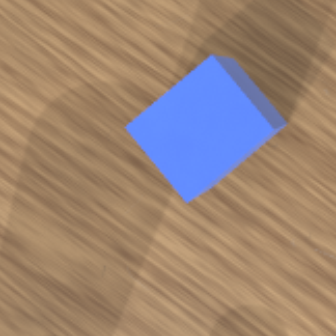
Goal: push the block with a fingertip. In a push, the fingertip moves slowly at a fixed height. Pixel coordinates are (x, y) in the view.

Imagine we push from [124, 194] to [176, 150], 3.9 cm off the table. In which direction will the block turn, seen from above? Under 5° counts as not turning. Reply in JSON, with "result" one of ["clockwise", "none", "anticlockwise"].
{"result": "none"}
